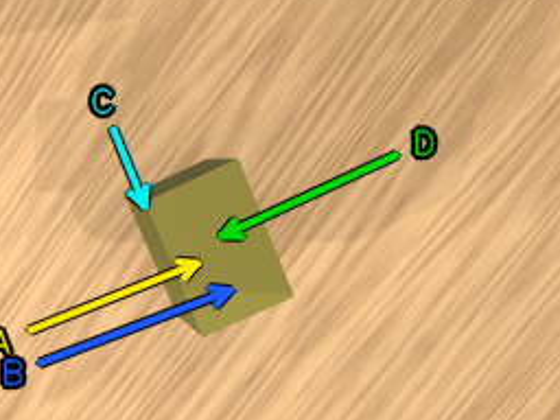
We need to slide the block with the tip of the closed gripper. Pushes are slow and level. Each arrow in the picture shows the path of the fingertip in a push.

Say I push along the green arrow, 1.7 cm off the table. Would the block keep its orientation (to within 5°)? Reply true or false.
true
